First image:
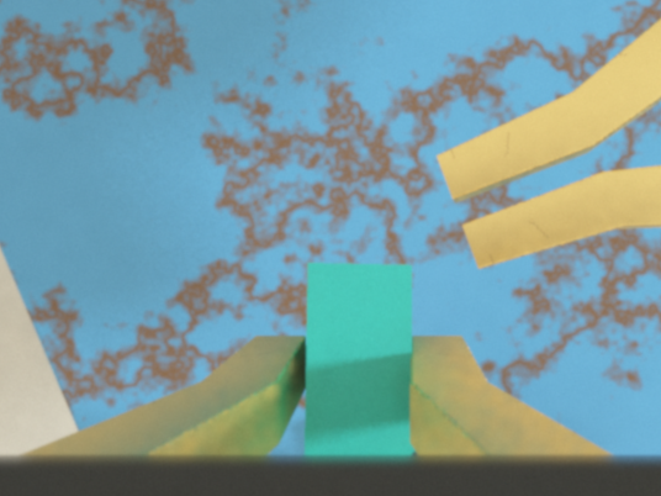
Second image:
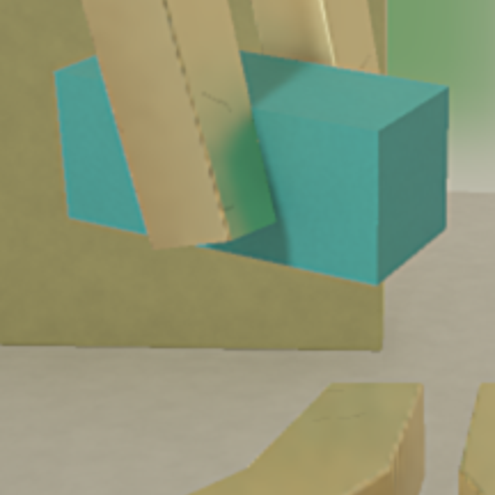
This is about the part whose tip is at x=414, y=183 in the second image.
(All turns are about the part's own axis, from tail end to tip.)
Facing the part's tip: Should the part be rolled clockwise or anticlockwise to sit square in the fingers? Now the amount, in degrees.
clockwise, 8°

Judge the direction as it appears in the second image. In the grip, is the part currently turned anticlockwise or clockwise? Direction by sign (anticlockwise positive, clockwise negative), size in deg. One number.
8
